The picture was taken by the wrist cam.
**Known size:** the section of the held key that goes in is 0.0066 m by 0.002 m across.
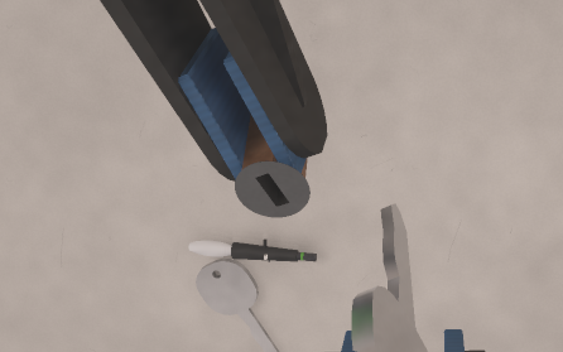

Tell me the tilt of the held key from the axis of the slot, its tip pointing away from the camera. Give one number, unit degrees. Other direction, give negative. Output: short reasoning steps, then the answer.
If it were straight, the held key would be seen about 43° from end-on
It's seen about 34° from end-on
Its back end leans 43 - 34 = 9° towards the camera, so its tip points away from the camera
Final answer: +9
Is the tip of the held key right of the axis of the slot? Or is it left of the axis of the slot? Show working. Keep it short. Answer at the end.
Tip at (392, 209), slot at (272, 190)
Gap along the axis ≈ 0.4 mm
Pushed straight in, it lands at (392, 208)
Its miss has a component of 120.9 px right
Scale that way ≈ 5.93 px/mm
Offset = 120.9 / 5.93 = 20.4 mm
Final answer: right
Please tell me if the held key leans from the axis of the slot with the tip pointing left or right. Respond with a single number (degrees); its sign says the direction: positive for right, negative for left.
-2
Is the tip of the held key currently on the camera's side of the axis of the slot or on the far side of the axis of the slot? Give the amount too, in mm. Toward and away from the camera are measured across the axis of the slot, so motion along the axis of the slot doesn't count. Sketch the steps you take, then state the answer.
Tip at (392, 209), slot at (272, 190)
Gap along the axis ≈ 0.4 mm
Pushed straight in, it lands at (392, 208)
Its miss has a component of 7.6 px away from the camera
Scale that way ≈ 4.37 px/mm
Offset = 7.6 / 4.37 = 1.7 mm
Final answer: far side, 1.7 mm
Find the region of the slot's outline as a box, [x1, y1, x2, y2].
[255, 172, 289, 206]
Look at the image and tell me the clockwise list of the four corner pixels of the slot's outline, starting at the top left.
(255, 177), (268, 172), (289, 202), (276, 206)
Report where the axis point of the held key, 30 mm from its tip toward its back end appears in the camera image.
(401, 324)
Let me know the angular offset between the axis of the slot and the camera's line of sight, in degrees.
43 degrees
